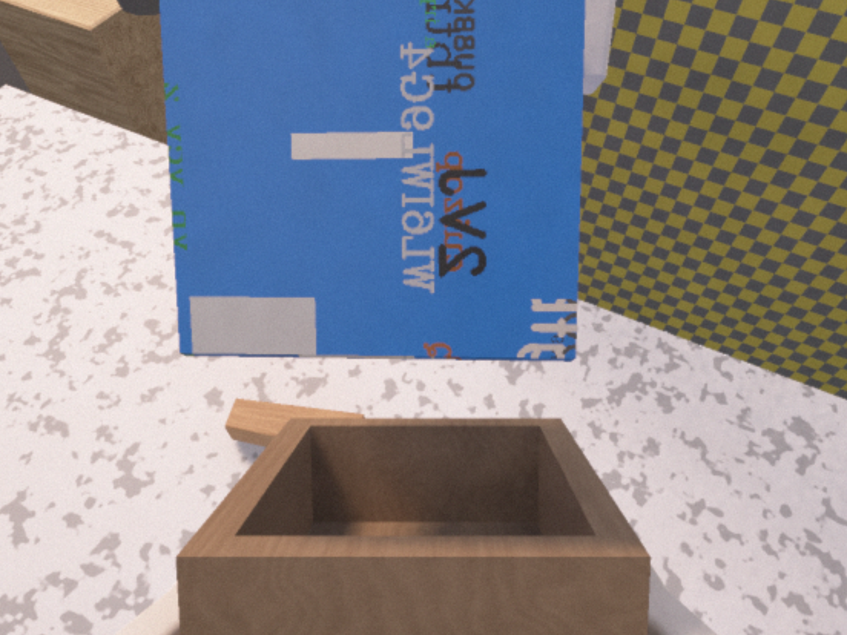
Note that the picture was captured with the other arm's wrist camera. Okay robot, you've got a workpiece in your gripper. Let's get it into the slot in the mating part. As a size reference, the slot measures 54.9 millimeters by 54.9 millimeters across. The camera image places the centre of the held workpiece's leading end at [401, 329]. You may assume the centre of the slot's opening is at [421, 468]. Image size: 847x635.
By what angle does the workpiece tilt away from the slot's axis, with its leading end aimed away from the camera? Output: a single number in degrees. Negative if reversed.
0.0

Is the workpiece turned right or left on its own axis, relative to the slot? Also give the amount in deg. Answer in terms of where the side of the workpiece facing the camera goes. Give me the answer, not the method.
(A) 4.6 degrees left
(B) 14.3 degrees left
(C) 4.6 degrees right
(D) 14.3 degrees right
A

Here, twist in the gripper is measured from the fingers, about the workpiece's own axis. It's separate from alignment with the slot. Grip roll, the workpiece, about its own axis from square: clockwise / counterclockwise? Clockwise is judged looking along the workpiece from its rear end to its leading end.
clockwise

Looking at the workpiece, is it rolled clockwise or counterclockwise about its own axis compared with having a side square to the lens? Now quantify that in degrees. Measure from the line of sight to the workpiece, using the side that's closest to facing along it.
clockwise, 8.3 degrees

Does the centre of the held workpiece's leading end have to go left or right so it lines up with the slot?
right

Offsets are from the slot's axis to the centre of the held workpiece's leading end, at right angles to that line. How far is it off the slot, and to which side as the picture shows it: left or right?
3.5 mm to the left

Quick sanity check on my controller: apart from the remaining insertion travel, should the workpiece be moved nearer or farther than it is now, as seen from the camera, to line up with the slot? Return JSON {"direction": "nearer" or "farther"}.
{"direction": "farther"}

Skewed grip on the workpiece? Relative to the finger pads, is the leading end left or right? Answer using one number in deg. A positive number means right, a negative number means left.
0.5
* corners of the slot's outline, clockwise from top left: [310, 425], [539, 425], [596, 535], [234, 535]
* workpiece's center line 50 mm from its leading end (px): [398, 35]
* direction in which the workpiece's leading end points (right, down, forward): [0.00, 0.99, 0.13]
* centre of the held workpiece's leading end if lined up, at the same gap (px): [420, 323]
